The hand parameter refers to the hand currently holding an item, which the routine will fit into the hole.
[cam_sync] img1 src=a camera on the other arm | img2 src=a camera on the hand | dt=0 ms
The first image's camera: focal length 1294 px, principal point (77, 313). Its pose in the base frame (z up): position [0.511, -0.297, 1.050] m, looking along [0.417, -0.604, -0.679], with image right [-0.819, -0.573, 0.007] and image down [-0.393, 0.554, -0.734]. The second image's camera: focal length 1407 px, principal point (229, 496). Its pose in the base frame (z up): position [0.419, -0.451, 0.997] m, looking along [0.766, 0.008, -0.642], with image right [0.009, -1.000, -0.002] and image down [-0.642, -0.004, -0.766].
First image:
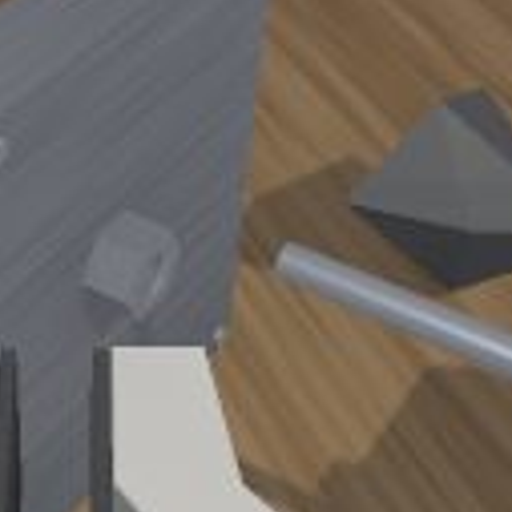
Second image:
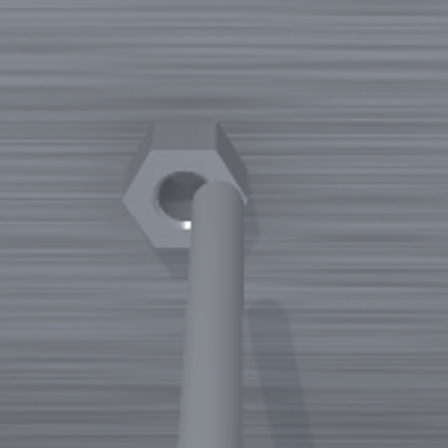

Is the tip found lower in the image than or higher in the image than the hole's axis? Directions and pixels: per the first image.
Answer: Higher

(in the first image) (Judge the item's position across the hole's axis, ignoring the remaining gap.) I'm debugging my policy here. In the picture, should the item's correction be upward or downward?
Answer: Downward

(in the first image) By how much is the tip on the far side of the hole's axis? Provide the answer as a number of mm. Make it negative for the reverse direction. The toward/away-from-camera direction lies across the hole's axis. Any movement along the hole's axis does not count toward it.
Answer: -3.8

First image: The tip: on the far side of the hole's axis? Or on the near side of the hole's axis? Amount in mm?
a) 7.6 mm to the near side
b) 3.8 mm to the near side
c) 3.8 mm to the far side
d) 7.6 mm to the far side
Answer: b

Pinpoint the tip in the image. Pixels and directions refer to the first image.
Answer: (283, 259)

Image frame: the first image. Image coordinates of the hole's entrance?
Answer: (154, 276)

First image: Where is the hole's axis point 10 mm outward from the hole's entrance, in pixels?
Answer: (203, 298)

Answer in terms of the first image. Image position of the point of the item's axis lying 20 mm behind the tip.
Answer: (396, 307)

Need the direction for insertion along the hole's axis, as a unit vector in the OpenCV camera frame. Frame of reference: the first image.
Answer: [-0.82, -0.39, 0.42]

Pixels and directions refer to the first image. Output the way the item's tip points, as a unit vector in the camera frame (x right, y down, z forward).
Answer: [-0.82, -0.39, 0.42]

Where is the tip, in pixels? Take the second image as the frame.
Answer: (218, 203)

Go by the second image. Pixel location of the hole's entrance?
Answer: (184, 200)

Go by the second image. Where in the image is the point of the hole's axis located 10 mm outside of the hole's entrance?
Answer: (182, 235)

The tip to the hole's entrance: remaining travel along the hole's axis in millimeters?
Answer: 21.2 mm

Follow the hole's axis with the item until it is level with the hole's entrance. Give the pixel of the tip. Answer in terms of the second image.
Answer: (220, 128)

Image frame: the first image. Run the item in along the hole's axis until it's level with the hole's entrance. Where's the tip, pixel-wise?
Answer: (172, 212)

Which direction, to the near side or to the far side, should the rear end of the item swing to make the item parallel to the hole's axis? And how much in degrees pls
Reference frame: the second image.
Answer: 0.0°
